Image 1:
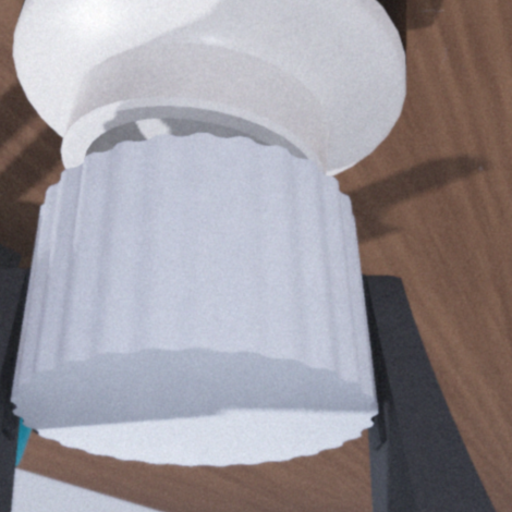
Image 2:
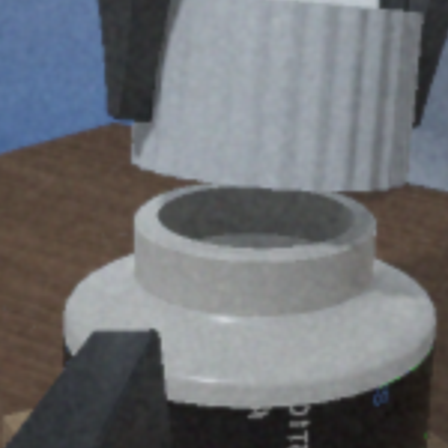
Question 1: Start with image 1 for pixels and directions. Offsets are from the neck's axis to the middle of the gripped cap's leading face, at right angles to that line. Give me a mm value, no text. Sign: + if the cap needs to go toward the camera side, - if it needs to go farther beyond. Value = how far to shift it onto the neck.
1
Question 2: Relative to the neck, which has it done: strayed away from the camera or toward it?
away
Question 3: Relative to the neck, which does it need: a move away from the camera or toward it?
toward
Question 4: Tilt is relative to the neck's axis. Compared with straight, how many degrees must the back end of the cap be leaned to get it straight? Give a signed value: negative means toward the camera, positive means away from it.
+7°
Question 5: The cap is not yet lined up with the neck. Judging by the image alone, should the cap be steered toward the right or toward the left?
Toward the left
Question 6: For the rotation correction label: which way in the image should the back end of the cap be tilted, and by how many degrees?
Left, 6°
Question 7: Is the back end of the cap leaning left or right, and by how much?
Right, 6°
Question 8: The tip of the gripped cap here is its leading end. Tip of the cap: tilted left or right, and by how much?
Left by 6°
